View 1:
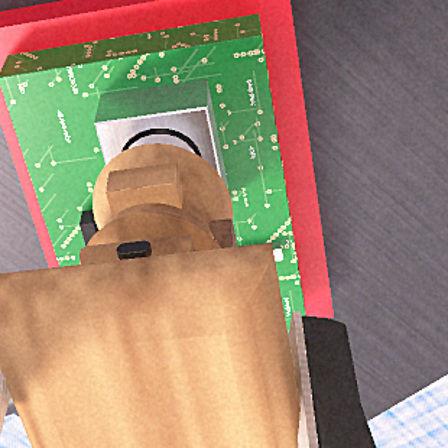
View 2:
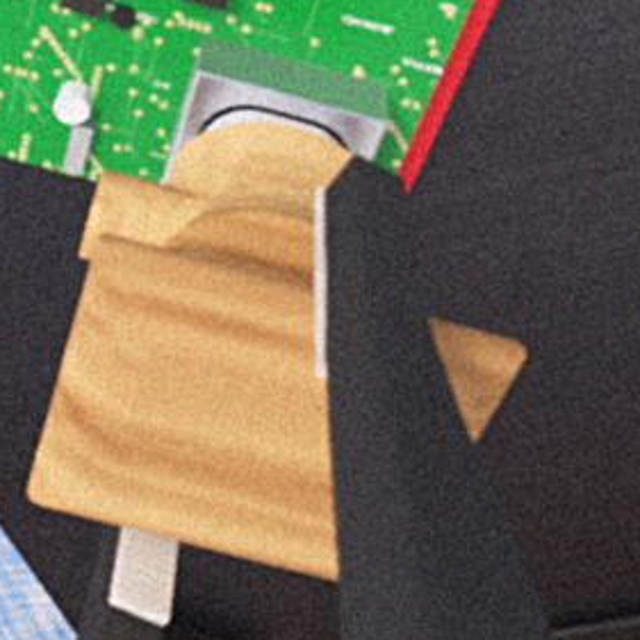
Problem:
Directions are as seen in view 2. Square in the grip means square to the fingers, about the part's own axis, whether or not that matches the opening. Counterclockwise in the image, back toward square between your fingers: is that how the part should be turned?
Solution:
No
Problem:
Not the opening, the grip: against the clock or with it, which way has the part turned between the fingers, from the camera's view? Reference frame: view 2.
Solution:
against
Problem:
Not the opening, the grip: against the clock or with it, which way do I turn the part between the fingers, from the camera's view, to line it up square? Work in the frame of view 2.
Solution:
with
